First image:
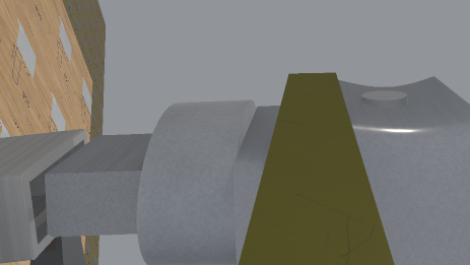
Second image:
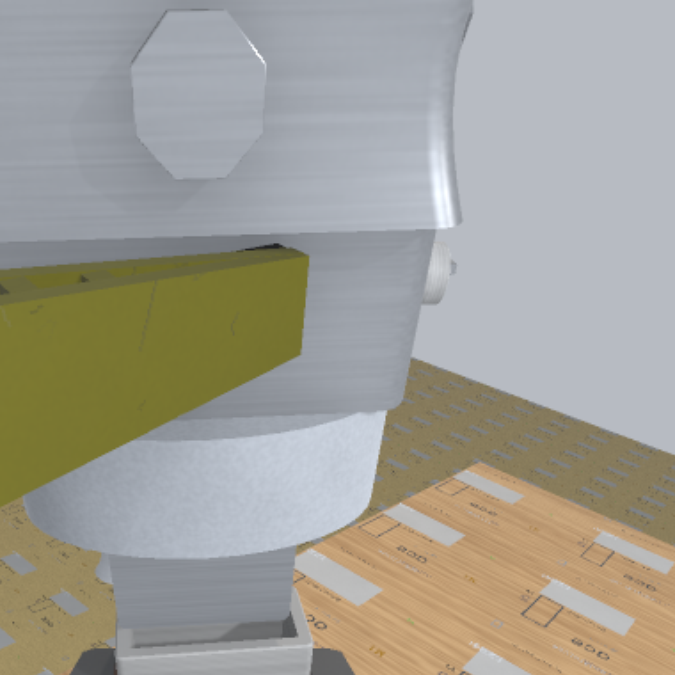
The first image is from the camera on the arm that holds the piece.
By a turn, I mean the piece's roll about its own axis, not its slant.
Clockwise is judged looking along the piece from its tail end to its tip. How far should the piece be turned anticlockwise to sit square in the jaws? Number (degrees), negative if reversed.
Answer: 26

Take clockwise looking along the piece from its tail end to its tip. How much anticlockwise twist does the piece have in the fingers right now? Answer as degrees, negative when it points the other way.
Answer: -26

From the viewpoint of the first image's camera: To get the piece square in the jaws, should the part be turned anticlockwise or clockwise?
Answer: anticlockwise
